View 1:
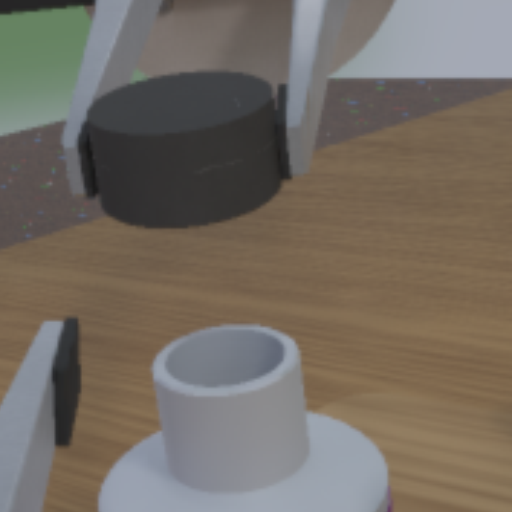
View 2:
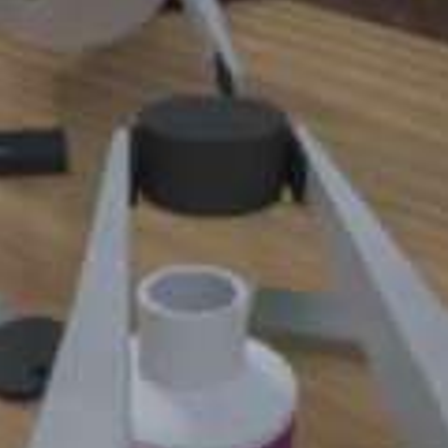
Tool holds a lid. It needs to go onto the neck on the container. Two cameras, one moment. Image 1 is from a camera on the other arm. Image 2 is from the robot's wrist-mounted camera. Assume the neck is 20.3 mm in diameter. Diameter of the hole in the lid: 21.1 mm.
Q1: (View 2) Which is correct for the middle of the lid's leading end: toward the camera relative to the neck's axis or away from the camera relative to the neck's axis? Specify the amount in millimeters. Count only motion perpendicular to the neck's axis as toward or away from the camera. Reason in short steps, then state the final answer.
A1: View 2: leading end at (211, 189), neck at (192, 290)
View 1: leading end at (191, 192), neck at (225, 357)
Let g be the gap along the axis, d the offset away from view 2's camera, and s the offset to the right in view 2
s ≈ 2.7 mm
In view 2 it looks 17.1 mm out along the axis: 0.88 g + 0.48 d = 17.1
In view 1 it looks 22.6 mm out along the axis: 0.89 g - 0.45 d + 0.1 s = 22.6
Solving: g = 22.4 mm, d = -5.4 mm
Answer: toward, 5.4 mm
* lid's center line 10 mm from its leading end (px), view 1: (182, 122)
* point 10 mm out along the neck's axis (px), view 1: (216, 291)
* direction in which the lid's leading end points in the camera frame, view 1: [0.13, 0.90, 0.42]
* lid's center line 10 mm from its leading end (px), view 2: (212, 133)
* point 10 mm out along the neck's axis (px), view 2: (194, 241)
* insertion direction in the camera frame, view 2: [0.01, 0.95, 0.31]
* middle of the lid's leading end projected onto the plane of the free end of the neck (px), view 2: (207, 305)
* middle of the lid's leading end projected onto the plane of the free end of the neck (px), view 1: (211, 339)
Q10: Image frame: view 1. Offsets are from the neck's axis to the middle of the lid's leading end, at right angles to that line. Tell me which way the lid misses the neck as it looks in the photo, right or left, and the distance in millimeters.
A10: Left, 1.5 millimeters
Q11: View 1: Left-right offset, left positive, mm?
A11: 1.5 mm
